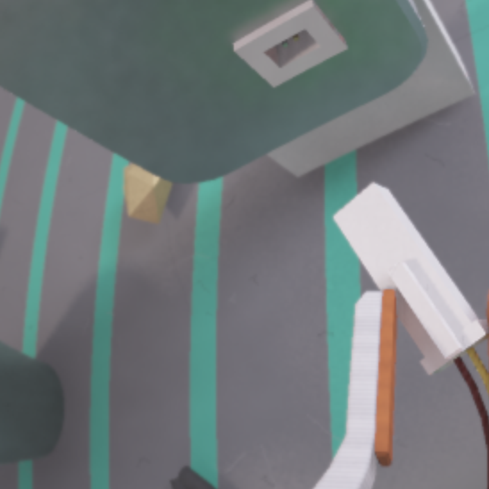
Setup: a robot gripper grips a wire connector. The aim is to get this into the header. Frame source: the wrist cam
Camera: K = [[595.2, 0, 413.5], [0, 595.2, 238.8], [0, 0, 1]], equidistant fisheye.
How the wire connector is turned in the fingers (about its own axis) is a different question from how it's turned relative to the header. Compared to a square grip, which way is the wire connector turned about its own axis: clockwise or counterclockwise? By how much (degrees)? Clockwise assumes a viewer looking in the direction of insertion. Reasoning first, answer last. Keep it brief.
Across its tip, its midline runs from (340, 218) to (380, 184)
Square in the fingers, that would run from (337, 215) to (382, 187)
So it's rolled about 22° counterclockwise
So: 22° counterclockwise
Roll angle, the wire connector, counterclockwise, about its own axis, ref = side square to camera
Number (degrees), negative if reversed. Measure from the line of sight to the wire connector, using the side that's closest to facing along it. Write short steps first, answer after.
Across its tip, its midline runs from (340, 218) to (380, 184)
Square to the camera, that would run from (337, 216) to (382, 186)
So it's rolled about 15° counterclockwise
So: 15
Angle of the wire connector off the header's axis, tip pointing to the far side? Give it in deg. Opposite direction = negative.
-3
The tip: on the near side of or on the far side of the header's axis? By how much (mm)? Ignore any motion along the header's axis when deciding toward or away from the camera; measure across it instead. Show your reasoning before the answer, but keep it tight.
Tip at (359, 201), header at (292, 49)
Gap along the axis ≈ 26.9 mm
Pushed straight in, it lands at (321, 54)
Its miss has a component of 12.1 px to the far side
Scale that way ≈ 4.44 px/mm
Offset = 12.1 / 4.44 = 2.7 mm
So: 2.7 mm to the far side
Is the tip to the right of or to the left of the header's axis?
Right
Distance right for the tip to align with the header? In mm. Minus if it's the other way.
-4.1
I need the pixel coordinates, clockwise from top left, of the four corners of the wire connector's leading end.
(332, 215), (372, 181), (386, 188), (348, 220)
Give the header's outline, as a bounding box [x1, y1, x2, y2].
[263, 28, 320, 68]
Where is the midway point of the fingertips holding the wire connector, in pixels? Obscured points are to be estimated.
(442, 299)
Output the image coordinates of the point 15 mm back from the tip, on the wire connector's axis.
(423, 295)
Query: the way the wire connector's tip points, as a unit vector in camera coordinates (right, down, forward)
[-0.54, -0.78, 0.30]
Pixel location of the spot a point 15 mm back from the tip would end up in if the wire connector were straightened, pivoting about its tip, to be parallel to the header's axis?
(389, 307)
